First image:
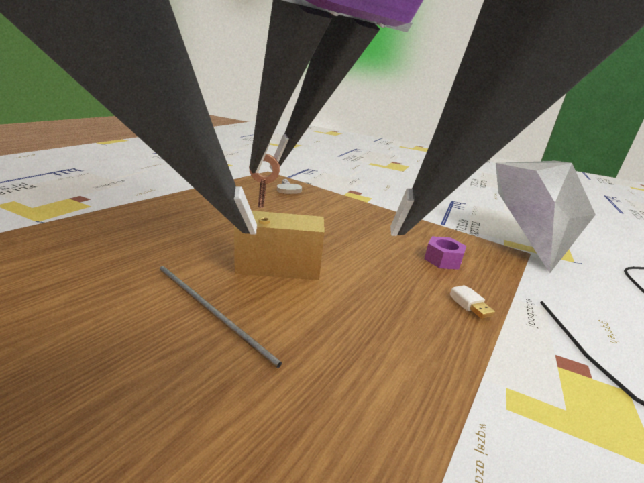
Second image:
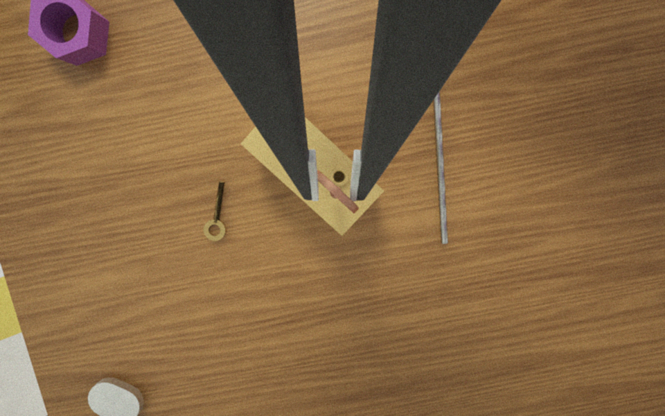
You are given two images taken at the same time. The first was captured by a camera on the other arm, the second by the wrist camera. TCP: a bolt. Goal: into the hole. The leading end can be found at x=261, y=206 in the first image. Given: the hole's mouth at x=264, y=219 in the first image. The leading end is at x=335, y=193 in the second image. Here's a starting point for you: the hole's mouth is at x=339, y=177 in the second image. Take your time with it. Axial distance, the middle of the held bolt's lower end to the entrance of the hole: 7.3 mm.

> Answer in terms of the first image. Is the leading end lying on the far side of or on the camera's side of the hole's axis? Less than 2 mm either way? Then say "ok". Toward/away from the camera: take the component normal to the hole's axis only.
Far side

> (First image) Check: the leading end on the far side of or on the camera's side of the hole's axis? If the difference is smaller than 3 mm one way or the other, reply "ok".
Far side

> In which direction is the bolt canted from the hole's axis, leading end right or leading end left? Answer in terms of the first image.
Left

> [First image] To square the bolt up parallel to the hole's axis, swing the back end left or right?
Left

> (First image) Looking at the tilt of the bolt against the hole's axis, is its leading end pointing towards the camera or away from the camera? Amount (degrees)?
Away, 5°

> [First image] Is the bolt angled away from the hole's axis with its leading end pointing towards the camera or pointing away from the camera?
Away

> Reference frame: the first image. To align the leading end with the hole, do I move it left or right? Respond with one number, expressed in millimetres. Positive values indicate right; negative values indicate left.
2.9
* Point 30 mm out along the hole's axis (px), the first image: x=265, y=181
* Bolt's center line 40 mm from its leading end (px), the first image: x=265, y=156
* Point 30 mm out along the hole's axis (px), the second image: x=339, y=180
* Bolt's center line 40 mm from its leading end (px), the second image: x=335, y=191
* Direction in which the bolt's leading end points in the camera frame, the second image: [0.01, -0.02, 1.00]
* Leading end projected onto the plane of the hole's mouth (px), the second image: x=335, y=192
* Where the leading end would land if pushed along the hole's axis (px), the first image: x=260, y=215
